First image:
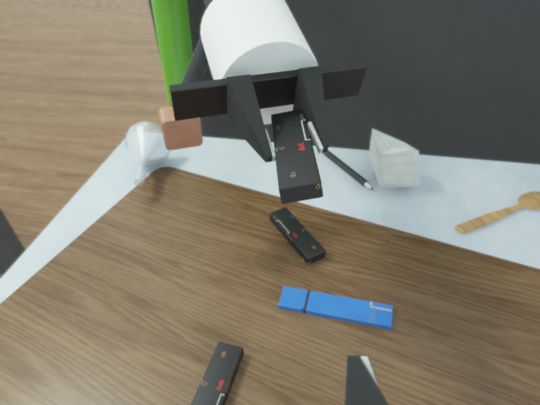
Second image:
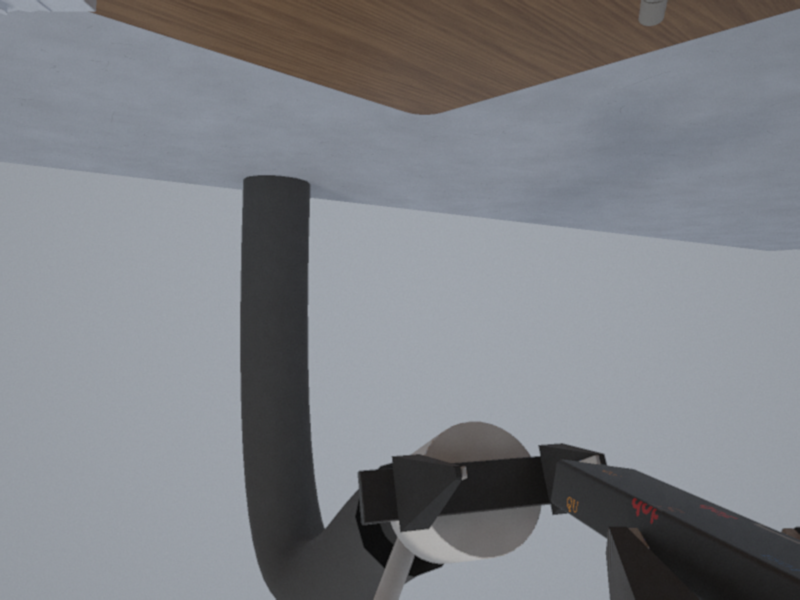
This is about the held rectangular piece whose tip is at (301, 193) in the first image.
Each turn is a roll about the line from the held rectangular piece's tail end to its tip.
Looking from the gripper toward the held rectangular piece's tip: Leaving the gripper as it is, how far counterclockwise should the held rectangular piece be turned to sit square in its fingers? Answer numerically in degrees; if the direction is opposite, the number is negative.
10.0

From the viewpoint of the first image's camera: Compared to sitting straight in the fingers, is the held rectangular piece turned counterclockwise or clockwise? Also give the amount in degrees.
10.0° counterclockwise

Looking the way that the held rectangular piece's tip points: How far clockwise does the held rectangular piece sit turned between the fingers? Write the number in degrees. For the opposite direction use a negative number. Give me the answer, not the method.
10.0

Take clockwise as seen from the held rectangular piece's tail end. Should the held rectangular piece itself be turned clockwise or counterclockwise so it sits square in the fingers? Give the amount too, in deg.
10.0° counterclockwise
